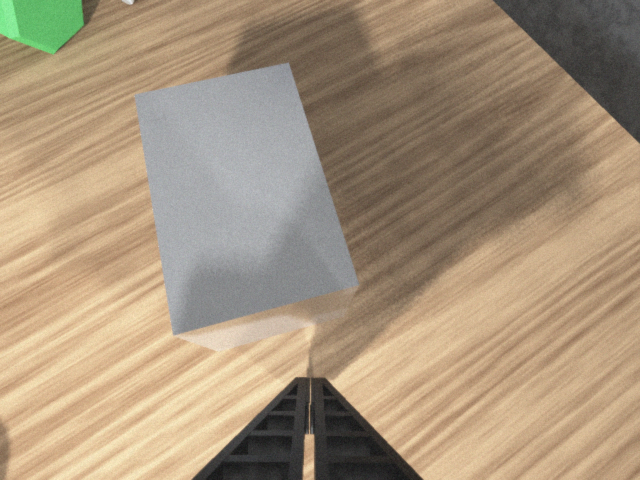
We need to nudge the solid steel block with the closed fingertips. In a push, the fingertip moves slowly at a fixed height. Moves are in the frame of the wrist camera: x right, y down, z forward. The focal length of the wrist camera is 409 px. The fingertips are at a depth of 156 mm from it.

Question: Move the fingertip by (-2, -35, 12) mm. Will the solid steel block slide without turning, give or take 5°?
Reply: No

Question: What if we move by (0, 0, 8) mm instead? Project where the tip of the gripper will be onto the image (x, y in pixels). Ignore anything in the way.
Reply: (310, 383)

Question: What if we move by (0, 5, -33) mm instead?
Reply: (307, 448)

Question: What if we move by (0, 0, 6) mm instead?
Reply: (310, 385)

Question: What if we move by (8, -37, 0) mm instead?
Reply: (331, 293)

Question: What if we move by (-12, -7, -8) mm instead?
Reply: (277, 379)
